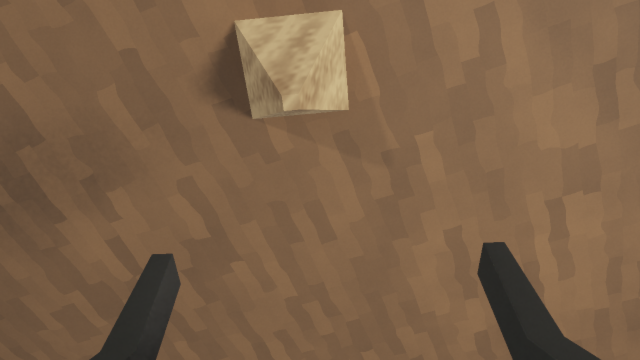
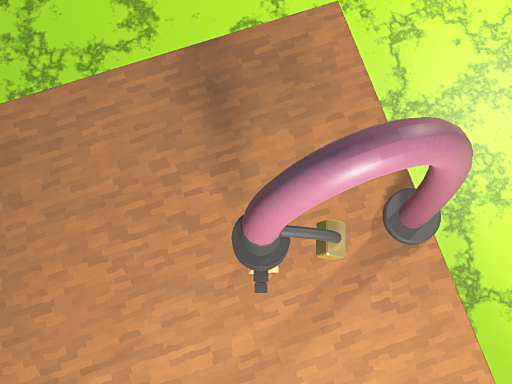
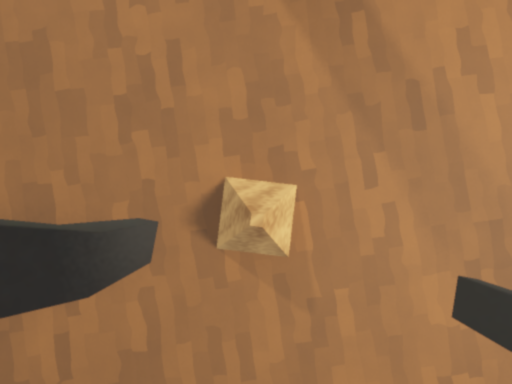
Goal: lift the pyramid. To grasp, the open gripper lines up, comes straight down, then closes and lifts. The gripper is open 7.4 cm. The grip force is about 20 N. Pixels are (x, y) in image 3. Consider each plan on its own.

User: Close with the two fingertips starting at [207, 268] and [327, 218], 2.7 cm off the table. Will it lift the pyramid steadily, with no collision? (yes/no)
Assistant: no

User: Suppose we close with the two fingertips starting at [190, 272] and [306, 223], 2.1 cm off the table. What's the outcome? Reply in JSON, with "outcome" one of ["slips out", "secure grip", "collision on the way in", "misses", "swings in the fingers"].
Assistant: {"outcome": "slips out"}
